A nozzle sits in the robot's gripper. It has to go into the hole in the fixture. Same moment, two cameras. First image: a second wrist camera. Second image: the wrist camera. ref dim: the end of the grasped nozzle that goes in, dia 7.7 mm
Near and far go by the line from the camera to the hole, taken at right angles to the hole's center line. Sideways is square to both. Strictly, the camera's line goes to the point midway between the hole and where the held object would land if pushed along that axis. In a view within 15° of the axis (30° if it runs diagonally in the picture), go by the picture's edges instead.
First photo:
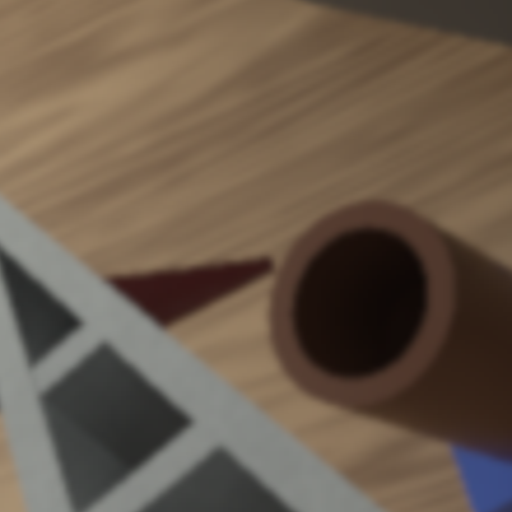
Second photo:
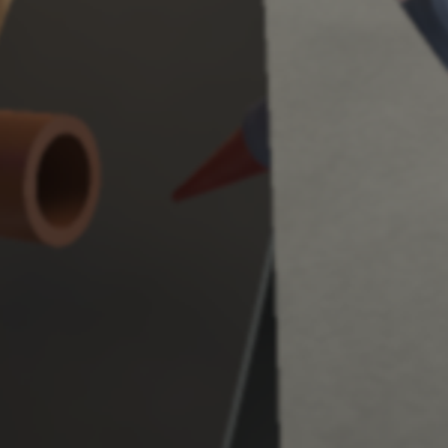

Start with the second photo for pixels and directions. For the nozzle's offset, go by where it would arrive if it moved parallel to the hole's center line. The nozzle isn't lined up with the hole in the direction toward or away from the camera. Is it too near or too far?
Too near
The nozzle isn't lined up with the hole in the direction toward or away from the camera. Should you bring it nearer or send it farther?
Farther
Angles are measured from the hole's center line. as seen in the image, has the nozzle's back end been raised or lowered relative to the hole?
it's been raised.
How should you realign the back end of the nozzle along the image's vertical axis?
Tilt it down
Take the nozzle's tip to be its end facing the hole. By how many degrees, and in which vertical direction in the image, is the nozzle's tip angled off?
23° down
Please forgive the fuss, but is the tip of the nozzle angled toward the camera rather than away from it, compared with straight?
No
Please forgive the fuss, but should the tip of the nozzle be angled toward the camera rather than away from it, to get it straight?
Yes
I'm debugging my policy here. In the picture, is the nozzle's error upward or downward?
Downward
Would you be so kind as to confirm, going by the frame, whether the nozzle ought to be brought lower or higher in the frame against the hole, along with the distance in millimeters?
Higher, 1 mm
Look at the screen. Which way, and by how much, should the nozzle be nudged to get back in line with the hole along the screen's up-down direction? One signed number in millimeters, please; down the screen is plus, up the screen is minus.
-1 mm
